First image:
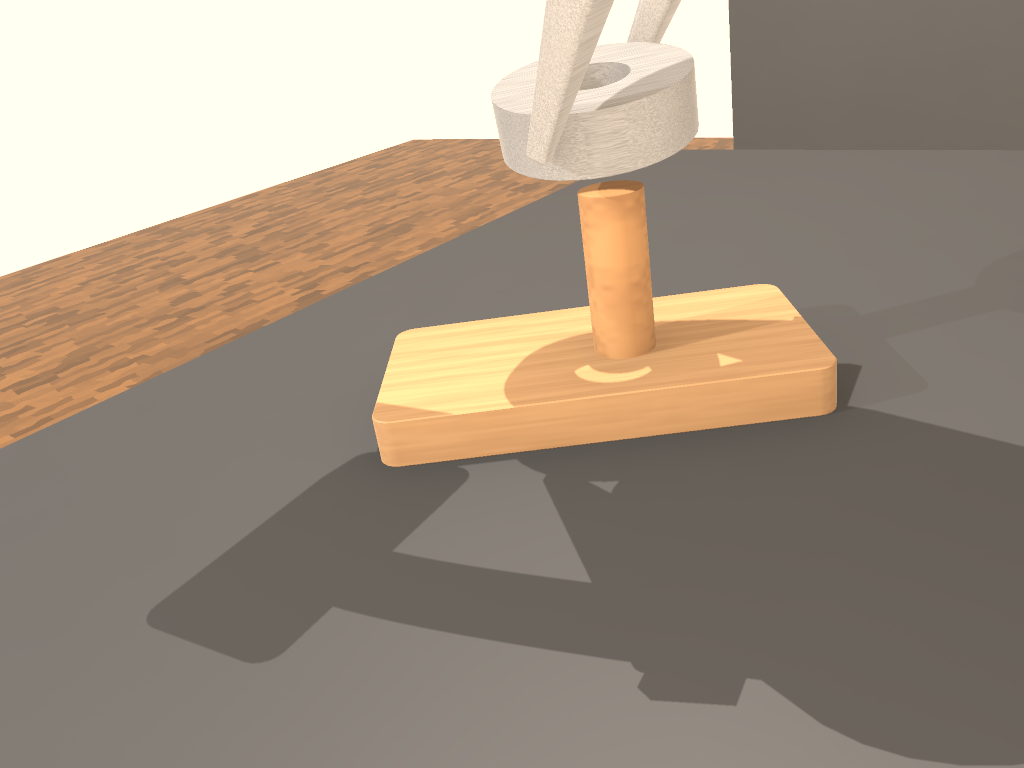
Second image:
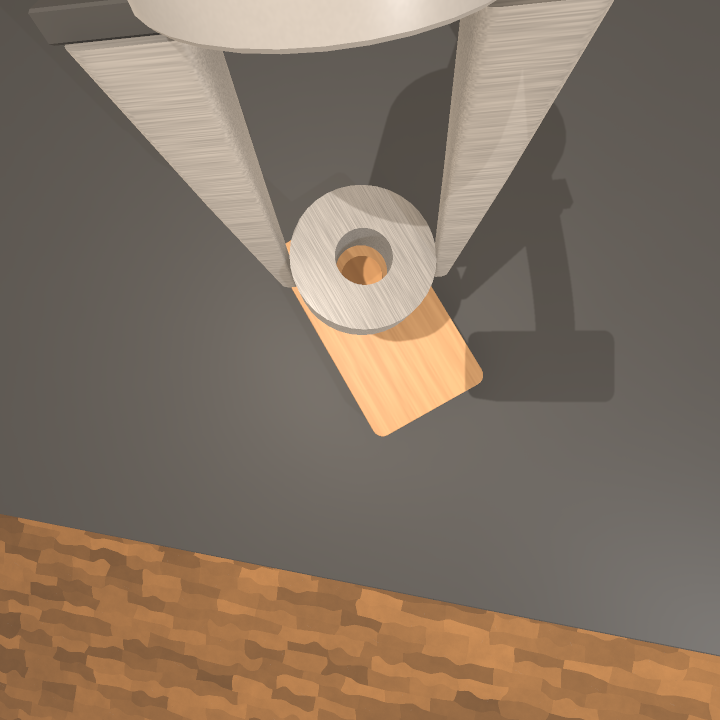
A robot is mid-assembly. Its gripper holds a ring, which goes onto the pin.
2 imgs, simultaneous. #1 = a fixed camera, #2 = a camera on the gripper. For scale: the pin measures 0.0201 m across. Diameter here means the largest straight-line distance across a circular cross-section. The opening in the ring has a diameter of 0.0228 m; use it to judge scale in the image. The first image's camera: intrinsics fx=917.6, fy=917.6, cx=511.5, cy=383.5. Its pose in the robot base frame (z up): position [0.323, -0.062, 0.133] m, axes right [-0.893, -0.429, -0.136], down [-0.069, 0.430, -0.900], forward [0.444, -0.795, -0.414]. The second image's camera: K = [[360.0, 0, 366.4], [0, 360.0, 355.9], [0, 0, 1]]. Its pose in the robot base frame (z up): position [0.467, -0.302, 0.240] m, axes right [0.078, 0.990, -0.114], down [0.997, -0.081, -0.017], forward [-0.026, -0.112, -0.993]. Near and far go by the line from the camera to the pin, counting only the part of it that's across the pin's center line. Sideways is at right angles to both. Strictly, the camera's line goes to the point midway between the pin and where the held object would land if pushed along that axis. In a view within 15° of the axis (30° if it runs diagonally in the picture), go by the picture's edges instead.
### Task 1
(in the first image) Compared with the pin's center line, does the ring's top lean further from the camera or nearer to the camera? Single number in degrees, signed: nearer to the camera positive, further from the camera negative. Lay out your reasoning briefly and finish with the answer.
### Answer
Lower end at (599, 138)
10 mm back along its center line: (594, 105)
If it were straight, that would be at (595, 104)
The difference has a component of 1.0 px nearer to the camera
At about 0.52 px/mm, that's 1.0 / 0.52 = 1.9 mm
Its top leans asin(1.9 / 10) = 11° that way, so its lower end points further from the camera
So: 11

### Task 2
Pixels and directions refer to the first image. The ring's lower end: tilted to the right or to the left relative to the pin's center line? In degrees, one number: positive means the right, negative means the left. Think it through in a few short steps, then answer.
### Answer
Lower end at (599, 138)
10 mm back along its center line: (594, 105)
If it were straight, that would be at (595, 104)
The difference has a component of 1.4 px to the left
At about 3.49 px/mm, that's 1.4 / 3.49 = 0.4 mm
Its top leans asin(0.4 / 10) = 2° that way, so its lower end points to the right
So: 2

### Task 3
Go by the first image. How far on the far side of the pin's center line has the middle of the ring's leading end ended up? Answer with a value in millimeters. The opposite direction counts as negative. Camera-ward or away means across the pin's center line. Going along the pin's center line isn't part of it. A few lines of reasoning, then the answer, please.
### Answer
The first image: lower end at (599, 138), pin at (610, 188)
The second image: lower end at (361, 270), pin at (361, 276)
Let g be the gap along the axis, d the offset away from the first image's camera, and s the offset to the right in the first image
s ≈ -1.9 mm
In the first image it looks 14.6 mm out along the axis: 0.97 g + 0.23 d = 14.6
In the second image it looks 1.2 mm across the axis (right is positive): -1.0 d + 0.04 s = 1.2
Solving: g = 15.4 mm, d = -1.3 mm
So: -1.3
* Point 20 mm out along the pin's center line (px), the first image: (604, 121)
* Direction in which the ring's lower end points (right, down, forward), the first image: [0.19, 0.80, 0.57]
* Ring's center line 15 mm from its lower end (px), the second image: (363, 259)
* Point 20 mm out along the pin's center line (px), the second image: (355, 265)
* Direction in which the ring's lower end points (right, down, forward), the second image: [-0.07, 0.06, 1.00]
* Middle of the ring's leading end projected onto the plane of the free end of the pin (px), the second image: (365, 278)
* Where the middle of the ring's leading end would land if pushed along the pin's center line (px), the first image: (604, 190)

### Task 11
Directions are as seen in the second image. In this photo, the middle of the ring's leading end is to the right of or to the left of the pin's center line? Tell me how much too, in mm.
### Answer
Right, 1.3 mm

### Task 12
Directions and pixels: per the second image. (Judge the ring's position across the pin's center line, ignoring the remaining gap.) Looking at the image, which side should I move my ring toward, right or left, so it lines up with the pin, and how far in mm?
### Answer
Left, 1.3 mm

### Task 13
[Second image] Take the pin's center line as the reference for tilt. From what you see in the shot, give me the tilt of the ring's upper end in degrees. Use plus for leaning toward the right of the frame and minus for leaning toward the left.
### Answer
10°

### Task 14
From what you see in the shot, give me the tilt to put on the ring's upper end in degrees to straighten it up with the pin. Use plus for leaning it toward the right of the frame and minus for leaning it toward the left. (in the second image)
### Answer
-10°
